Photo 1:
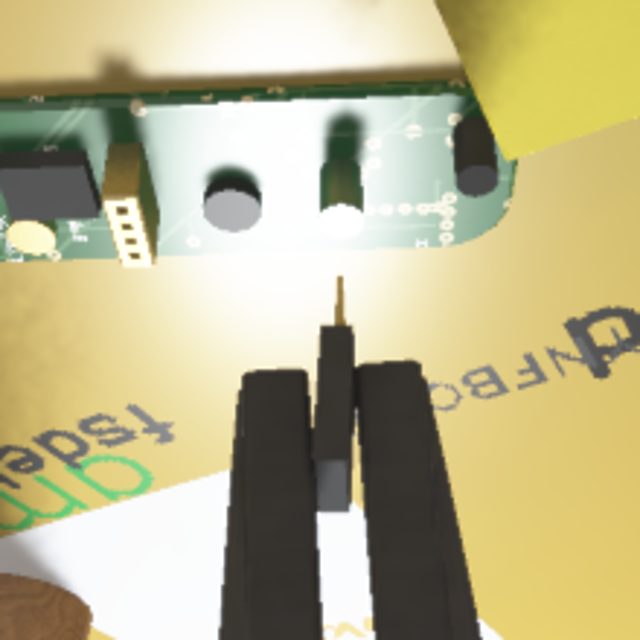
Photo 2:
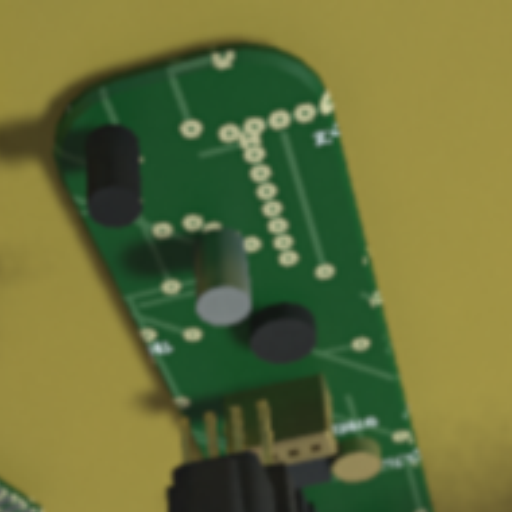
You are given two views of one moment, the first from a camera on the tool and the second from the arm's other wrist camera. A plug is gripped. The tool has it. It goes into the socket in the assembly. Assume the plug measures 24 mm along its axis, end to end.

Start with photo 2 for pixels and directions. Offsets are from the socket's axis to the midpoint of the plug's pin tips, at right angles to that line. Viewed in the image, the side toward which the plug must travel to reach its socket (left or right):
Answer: Right
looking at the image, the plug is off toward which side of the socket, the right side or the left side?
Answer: the left side
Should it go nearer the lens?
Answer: No
